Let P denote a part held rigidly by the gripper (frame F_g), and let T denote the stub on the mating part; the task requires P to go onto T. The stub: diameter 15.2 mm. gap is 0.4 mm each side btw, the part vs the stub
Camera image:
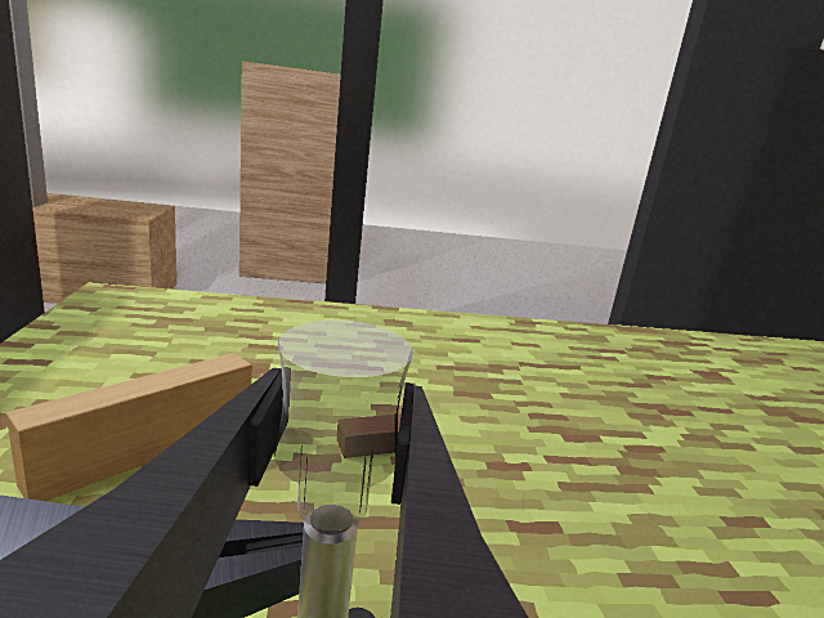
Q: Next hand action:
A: It's lined up and straight, so slide it straight on.
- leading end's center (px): (332, 506)
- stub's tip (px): (331, 519)
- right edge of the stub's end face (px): (352, 520)
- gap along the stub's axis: 4.5 mm
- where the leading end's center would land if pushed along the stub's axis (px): (331, 519)
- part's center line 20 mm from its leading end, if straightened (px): (337, 445)
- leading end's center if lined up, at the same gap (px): (332, 506)
